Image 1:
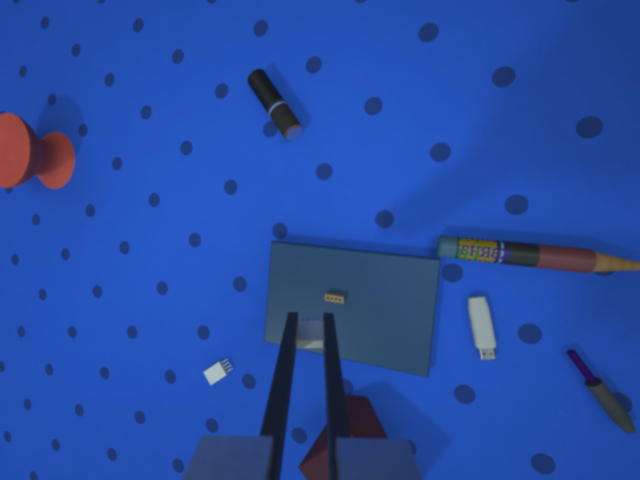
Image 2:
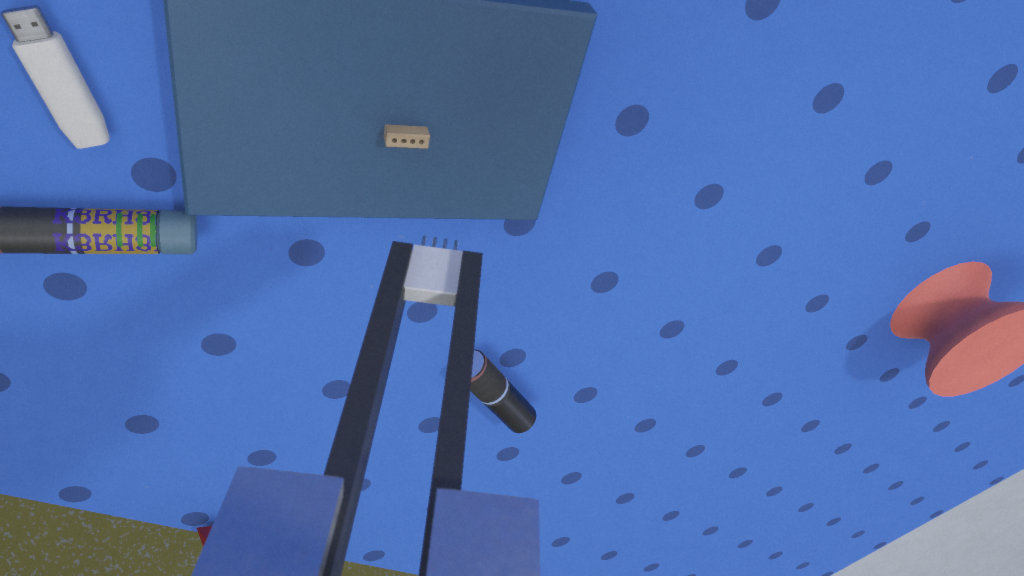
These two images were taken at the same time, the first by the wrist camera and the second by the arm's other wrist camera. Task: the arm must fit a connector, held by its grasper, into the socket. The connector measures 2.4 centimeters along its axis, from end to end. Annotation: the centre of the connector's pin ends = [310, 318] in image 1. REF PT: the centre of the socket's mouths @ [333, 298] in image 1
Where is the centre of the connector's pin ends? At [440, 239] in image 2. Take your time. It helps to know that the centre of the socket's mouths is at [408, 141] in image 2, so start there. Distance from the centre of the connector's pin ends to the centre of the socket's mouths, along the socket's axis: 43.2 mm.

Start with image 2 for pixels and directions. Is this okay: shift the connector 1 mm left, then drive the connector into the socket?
Not yet. Swing the connector's rear end 14° right and 13° away from the camera, pivoting on its tip. Turn it 3° clockwise, as seen from its rear end. Then make that move, and slide it straight in.
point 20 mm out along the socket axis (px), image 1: [325, 306]
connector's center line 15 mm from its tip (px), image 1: [310, 333]
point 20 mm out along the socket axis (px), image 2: [419, 183]
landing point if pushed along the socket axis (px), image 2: [412, 141]
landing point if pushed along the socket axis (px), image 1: [331, 298]
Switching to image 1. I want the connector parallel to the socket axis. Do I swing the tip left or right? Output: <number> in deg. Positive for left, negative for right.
-16
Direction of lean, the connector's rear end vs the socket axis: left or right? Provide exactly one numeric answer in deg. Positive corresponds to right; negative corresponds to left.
16
